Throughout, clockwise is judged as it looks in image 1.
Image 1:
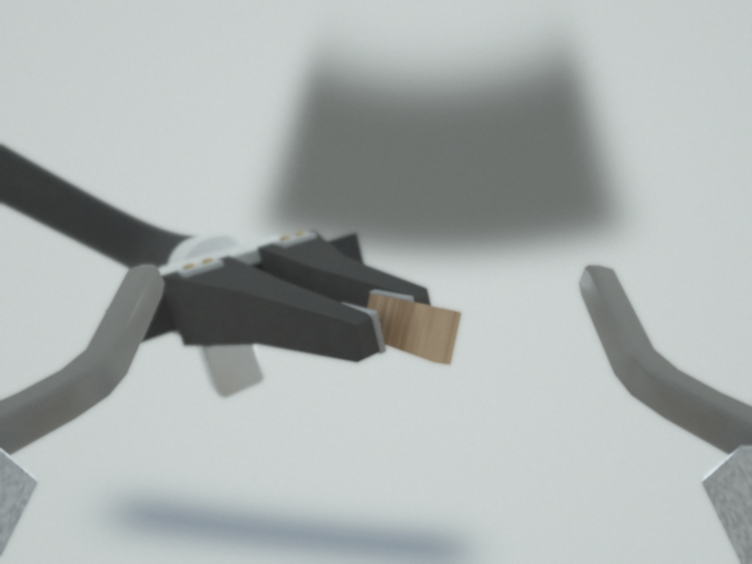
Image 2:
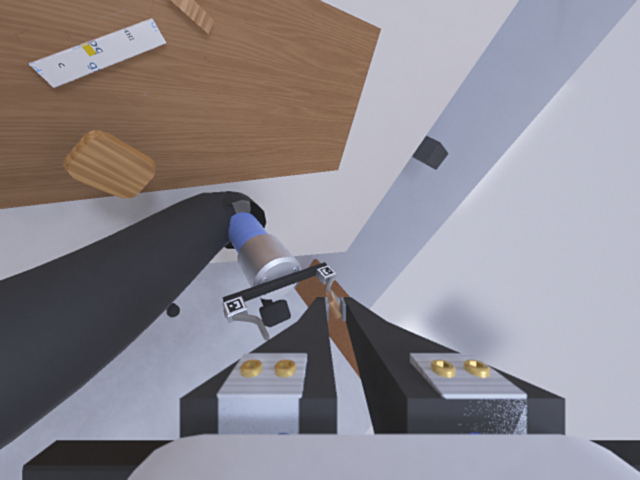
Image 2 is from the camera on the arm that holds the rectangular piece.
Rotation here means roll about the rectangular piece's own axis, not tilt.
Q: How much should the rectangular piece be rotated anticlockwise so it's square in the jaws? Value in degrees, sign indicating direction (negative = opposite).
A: 29.8
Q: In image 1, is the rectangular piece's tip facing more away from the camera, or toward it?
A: toward
